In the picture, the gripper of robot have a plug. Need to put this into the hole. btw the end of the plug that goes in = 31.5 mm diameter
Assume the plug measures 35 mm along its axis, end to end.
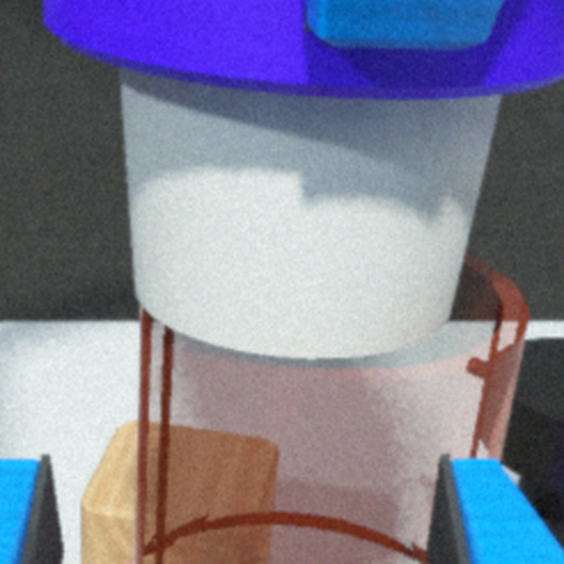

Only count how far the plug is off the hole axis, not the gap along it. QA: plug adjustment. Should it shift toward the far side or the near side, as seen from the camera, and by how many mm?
Far side, 3.7 mm
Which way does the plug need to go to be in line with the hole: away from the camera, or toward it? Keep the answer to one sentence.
It needs to go away from the camera.
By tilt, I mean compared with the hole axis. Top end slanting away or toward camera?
away
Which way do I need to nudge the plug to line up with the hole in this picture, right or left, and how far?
Right, 3.8 mm
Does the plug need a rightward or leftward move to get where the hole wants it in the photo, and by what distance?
Rightward, 3.8 mm
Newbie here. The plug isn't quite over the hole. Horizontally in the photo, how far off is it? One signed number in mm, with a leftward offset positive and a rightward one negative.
+3.8 mm
